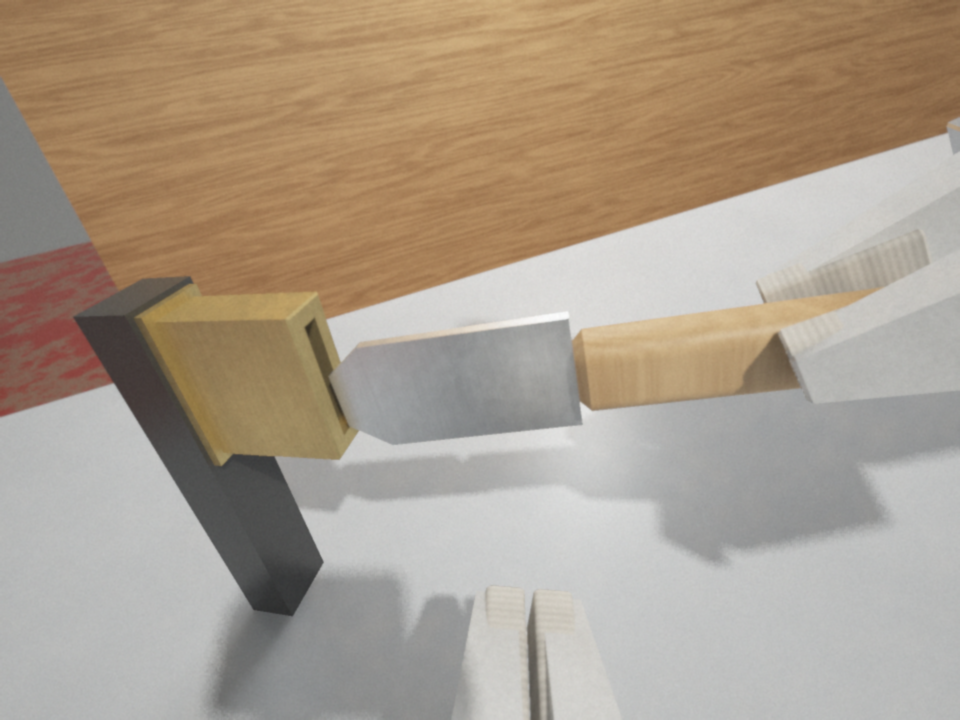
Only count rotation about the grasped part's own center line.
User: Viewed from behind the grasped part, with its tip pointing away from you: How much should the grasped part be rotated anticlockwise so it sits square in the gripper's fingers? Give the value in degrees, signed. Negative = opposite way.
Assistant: 0.0
